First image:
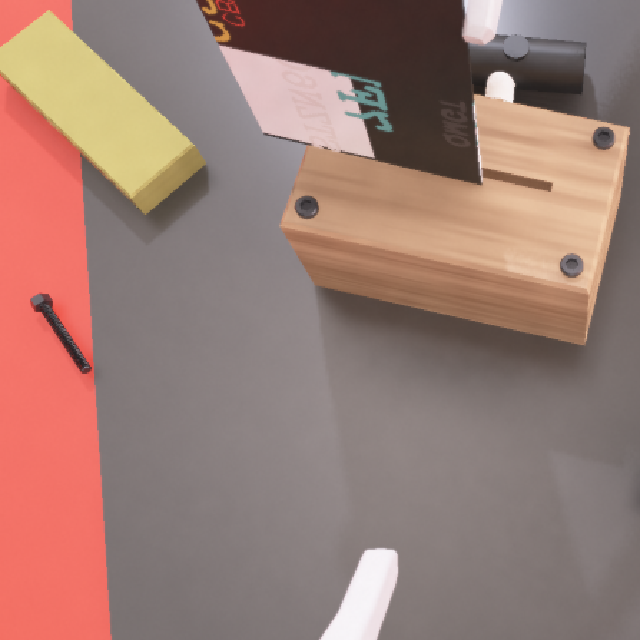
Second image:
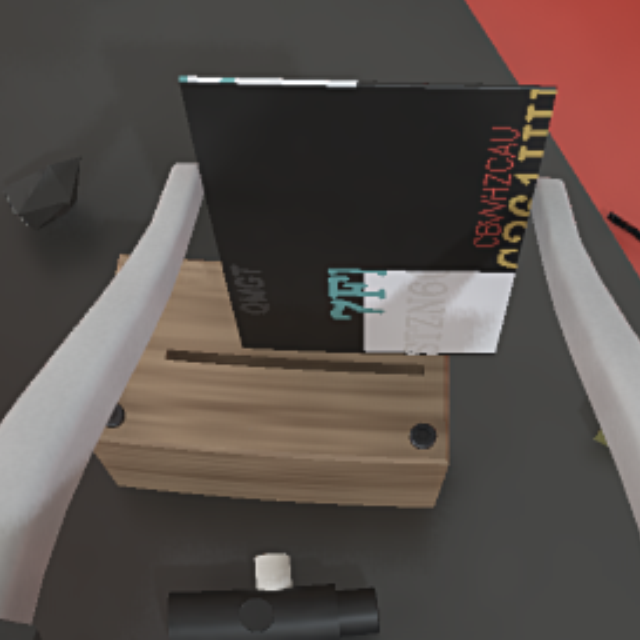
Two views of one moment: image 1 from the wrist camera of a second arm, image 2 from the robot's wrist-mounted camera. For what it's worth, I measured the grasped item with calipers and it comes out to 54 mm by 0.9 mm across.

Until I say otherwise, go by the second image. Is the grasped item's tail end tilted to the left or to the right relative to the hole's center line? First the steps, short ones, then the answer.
Bottom at (368, 352)
50 mm back along its center line: (367, 224)
If it were straight, that would be at (376, 231)
The difference has a component of 8.2 px to the left
At about 5.88 px/mm, that's 8.2 / 5.88 = 1.4 mm
Its tail end leans asin(1.4 / 50) = 2° that way, so its bottom points to the right
So: Left
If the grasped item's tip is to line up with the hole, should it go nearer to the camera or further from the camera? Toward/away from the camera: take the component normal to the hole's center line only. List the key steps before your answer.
The second image: bottom at (368, 352), hole at (293, 364)
The first image: bottom at (373, 159), hole at (440, 163)
Let g be the gap along the axis, d the offset away from the second image's camera, and s the offset to the right in the second image
s ≈ 15.9 mm
In the second image it looks 1.0 mm out along the axis: 0.4 g + 0.91 d - 0.09 s = 1.0
In the first image it looks 3.8 mm out along the axis: 0.51 g - 0.8 d + 0.32 s = 3.8
Solving: g = 1.0 mm, d = 2.2 mm
So: Nearer
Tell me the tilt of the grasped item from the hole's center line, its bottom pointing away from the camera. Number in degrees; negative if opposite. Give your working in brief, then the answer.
Bottom at (368, 352)
50 mm back along its center line: (367, 224)
If it were straight, that would be at (376, 231)
The difference has a component of 6.9 px further from the camera
At about 5.0 px/mm, that's 6.9 / 5.0 = 1.4 mm
Its tail end leans asin(1.4 / 50) = 2° that way, so its bottom points nearer to the camera
So: -2
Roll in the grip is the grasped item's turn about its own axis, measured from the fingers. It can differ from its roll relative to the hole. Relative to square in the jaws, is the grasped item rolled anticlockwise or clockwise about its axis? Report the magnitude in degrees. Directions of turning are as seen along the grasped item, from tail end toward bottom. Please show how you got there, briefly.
Across its bottom, its midline runs from (249, 347) to (487, 354)
Square in the fingers, that would run from (249, 347) to (487, 354)
So it's rolled about 0°
So: 0 deg
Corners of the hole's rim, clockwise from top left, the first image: (331, 134), (553, 182), (550, 192), (328, 143)
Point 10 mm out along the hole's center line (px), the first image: (435, 140)
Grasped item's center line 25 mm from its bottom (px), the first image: (355, 101)
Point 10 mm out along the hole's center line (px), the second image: (291, 344)
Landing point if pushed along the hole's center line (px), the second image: (367, 354)
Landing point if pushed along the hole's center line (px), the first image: (374, 161)
